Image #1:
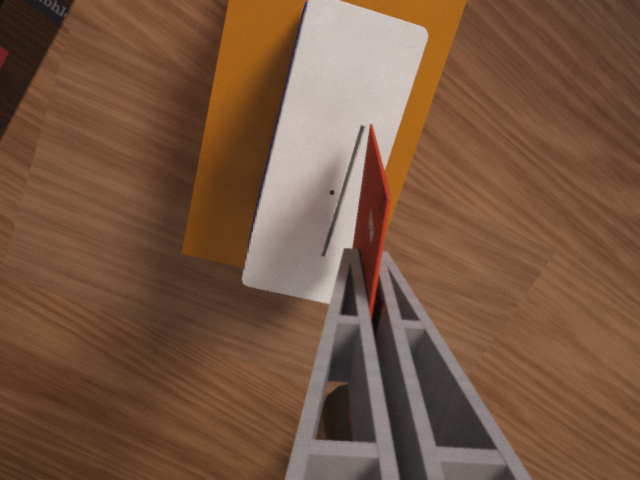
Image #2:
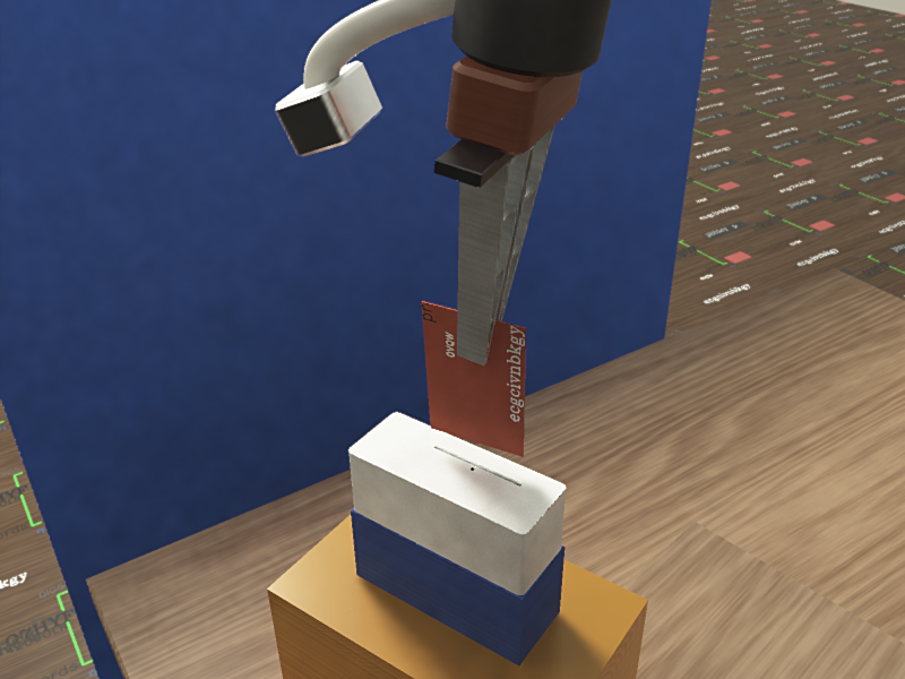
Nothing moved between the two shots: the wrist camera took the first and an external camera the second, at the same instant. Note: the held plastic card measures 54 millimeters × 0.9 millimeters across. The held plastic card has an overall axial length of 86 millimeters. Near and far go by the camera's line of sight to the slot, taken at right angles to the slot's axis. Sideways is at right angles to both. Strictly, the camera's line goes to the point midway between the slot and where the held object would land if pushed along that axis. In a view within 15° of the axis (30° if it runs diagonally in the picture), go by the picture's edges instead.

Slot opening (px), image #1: (342, 194)
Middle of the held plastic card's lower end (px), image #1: (360, 197)
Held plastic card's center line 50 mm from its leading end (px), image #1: (364, 251)
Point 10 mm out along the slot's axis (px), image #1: (344, 202)
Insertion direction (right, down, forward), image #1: [-0.06, -0.37, 0.93]
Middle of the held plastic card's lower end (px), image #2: (476, 442)
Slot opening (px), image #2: (476, 465)
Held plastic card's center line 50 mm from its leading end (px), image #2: (474, 371)
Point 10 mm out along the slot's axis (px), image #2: (476, 450)
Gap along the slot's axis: 11 mm
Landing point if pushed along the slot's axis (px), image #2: (476, 457)
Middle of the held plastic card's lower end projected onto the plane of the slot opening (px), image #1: (356, 189)

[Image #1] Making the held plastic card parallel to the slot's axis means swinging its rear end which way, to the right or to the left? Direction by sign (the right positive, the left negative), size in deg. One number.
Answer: 6

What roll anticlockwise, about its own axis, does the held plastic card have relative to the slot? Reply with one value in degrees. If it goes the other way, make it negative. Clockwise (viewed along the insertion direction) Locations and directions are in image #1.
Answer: 9

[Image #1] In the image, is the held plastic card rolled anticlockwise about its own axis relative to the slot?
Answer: Yes
